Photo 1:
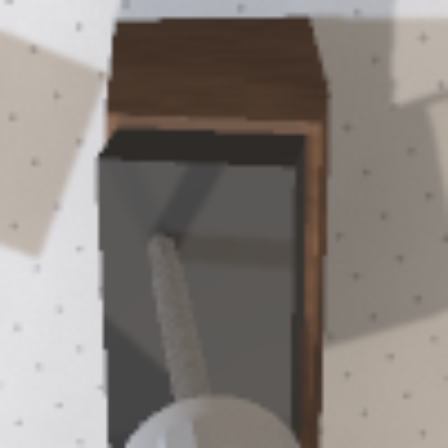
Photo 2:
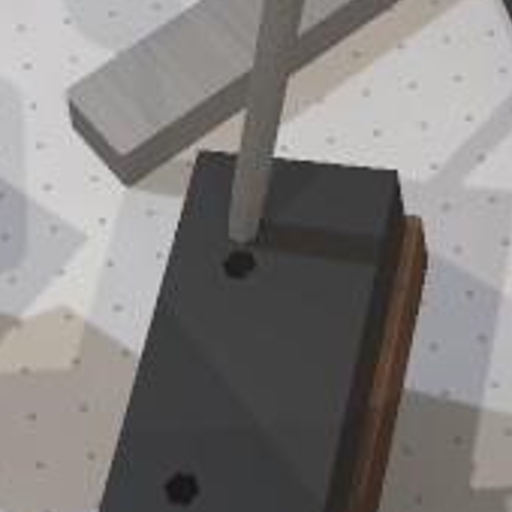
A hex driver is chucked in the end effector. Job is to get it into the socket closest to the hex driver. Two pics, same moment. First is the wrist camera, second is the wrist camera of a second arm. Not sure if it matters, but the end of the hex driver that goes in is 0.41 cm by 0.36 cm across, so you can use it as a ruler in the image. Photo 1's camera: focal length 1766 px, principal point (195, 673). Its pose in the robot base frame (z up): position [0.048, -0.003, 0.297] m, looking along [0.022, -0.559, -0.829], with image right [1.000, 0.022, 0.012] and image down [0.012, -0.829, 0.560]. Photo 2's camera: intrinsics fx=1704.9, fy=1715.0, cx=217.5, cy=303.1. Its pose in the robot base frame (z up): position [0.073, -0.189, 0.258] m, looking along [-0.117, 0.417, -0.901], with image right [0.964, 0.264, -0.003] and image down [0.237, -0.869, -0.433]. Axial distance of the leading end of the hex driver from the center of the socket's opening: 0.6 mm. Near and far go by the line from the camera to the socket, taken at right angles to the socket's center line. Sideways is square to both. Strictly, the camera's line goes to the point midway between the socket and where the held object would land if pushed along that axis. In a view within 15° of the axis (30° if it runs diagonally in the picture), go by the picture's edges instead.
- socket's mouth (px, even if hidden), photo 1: (167, 278)
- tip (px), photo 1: (161, 247)
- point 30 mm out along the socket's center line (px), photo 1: (123, 368)
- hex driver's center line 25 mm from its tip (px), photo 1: (175, 314)
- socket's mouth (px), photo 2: (239, 264)
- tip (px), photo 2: (241, 230)
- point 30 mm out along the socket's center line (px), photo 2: (193, 134)
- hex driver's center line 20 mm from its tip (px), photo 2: (256, 148)
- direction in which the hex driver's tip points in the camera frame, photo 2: [-0.08, 0.44, 0.90]
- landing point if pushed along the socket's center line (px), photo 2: (242, 232)
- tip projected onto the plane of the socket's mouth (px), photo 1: (162, 246)
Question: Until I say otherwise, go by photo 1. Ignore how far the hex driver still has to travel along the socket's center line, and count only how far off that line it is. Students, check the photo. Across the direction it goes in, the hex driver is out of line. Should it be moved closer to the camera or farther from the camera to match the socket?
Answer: Farther
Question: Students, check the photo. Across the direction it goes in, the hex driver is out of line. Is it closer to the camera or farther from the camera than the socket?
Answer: Closer
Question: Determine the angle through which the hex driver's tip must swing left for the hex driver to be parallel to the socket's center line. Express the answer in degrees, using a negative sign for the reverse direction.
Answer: -12
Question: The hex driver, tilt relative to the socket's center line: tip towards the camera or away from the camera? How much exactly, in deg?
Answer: 8 deg away
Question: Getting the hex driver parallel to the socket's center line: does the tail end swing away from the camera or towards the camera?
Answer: away
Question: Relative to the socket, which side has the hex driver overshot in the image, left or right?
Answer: Left
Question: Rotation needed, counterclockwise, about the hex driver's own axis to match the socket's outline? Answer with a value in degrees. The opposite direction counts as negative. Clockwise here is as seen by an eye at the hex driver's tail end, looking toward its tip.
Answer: 17
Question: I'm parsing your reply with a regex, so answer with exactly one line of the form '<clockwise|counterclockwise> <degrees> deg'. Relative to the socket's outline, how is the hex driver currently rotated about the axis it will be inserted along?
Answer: clockwise 17 deg
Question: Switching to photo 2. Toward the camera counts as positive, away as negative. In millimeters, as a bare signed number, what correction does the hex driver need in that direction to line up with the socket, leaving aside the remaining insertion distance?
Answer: 4
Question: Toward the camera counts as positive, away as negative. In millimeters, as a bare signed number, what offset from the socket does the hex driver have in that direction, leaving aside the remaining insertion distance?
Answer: -4
